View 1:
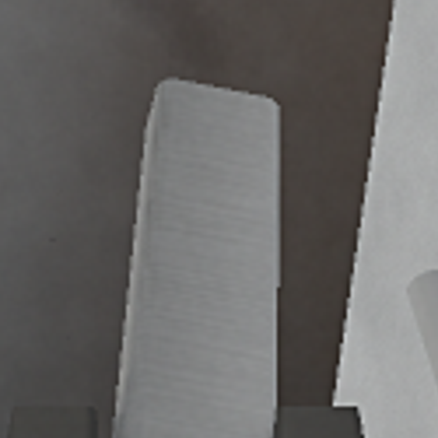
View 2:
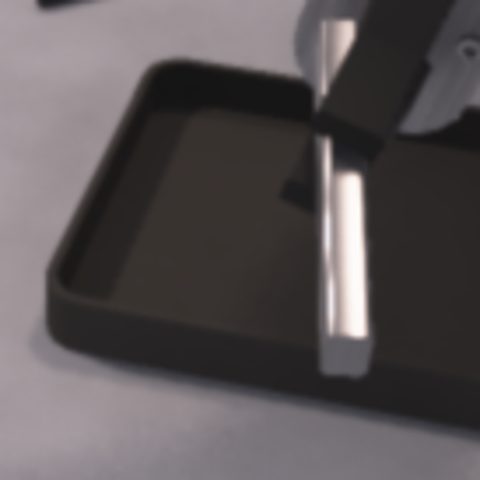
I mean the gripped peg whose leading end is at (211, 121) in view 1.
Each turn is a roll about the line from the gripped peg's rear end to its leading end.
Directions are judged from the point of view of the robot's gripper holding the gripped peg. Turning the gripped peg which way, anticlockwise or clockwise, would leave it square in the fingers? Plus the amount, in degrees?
12° anticlockwise
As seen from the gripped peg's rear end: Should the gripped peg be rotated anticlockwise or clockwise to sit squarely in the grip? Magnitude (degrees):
12° anticlockwise
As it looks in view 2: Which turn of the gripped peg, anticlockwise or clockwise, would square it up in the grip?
Clockwise
